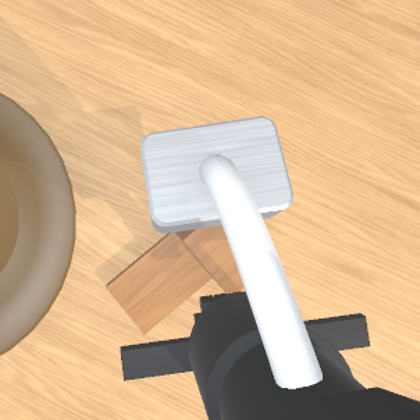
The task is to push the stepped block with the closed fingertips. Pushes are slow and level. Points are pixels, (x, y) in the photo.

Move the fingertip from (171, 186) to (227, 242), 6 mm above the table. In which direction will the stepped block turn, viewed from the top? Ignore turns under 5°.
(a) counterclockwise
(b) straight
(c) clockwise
c
